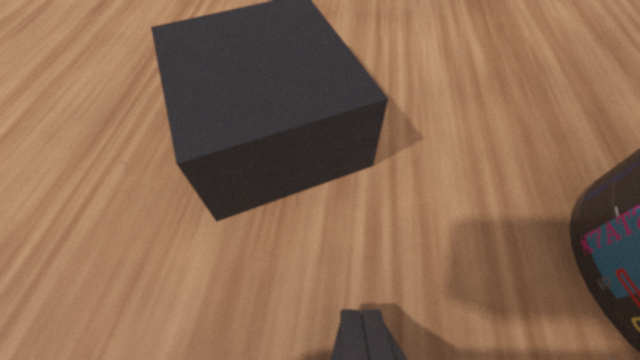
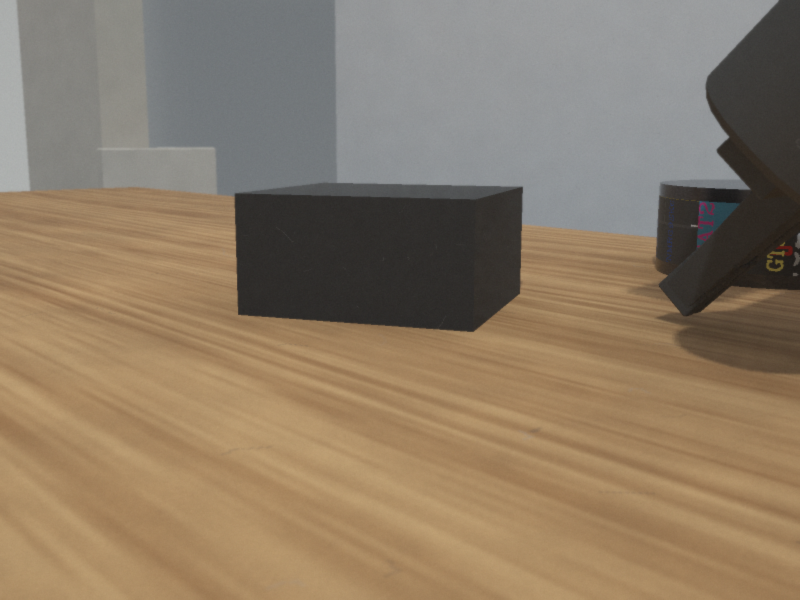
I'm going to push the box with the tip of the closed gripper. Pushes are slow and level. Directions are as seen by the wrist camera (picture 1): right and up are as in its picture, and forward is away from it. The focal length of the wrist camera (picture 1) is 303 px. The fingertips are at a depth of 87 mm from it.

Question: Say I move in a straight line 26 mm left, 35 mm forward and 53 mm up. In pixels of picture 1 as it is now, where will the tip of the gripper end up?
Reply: (283, 152)

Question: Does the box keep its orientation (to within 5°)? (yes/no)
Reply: yes
